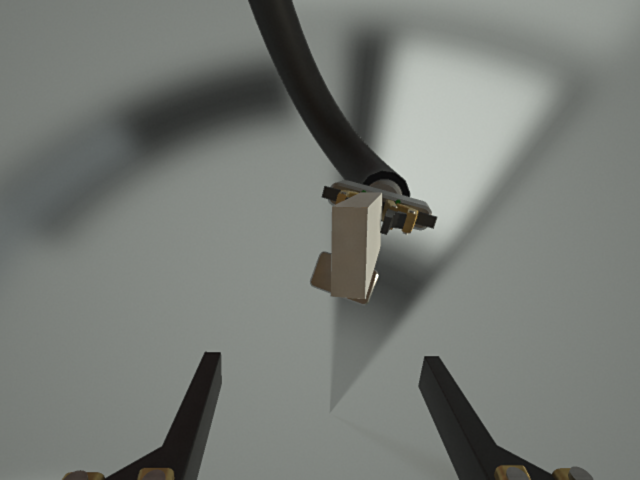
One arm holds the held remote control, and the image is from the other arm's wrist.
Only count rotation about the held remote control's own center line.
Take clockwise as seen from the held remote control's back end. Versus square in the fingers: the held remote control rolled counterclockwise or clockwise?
clockwise

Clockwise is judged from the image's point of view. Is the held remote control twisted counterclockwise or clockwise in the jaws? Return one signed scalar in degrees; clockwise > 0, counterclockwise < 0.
-14
